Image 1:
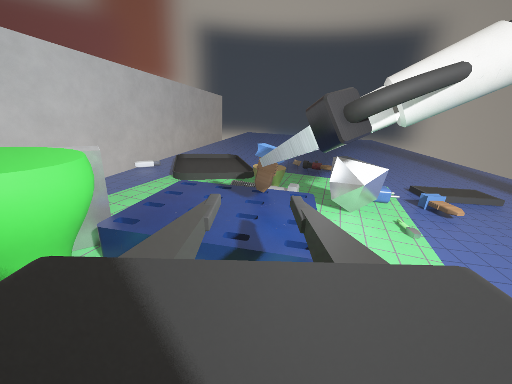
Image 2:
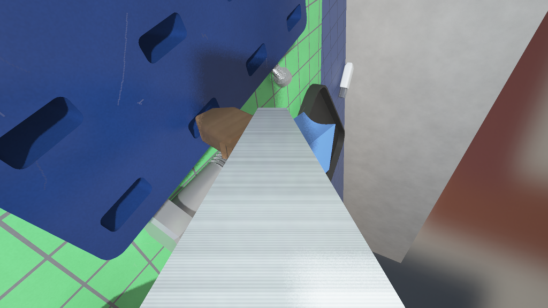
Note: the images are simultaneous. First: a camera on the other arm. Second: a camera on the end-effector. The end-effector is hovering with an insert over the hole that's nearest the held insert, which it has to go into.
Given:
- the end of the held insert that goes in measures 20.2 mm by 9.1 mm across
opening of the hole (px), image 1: (260, 191)
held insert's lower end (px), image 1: (260, 190)
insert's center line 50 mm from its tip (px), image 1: (271, 151)
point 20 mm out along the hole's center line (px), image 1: (261, 176)
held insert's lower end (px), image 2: (205, 116)
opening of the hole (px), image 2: (205, 117)
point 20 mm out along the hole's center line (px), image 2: (241, 127)
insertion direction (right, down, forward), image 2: [-0.87, -0.26, 0.43]
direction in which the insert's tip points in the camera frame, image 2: [-0.75, -0.40, 0.53]
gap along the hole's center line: 1.9 mm
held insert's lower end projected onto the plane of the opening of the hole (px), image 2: (202, 115)
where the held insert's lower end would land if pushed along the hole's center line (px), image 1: (260, 192)

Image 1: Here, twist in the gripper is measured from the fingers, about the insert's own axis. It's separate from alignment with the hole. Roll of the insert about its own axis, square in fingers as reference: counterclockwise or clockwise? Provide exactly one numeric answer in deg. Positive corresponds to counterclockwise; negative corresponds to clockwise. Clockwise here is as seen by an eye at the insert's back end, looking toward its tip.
1

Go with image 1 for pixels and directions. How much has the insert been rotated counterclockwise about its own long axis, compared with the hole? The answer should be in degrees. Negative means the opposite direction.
-14

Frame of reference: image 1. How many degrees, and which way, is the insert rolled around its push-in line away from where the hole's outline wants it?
14° clockwise.

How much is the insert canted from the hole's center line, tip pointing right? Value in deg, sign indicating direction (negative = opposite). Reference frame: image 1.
-11

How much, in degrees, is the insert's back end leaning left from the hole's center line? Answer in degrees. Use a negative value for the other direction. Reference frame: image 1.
-11

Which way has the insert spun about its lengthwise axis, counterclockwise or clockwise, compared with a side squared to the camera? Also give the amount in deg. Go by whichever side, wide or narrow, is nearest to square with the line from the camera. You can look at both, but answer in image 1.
Can't tell exactly from this view: somewhere between 29° clockwise and 0°. A closer look or another angle would help.

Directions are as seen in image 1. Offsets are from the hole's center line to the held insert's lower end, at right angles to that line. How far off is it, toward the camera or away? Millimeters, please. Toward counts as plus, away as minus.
+1.9 mm

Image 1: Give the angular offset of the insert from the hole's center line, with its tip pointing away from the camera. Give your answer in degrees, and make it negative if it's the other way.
2

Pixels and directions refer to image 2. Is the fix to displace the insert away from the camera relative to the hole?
Yes

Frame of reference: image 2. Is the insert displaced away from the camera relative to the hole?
No
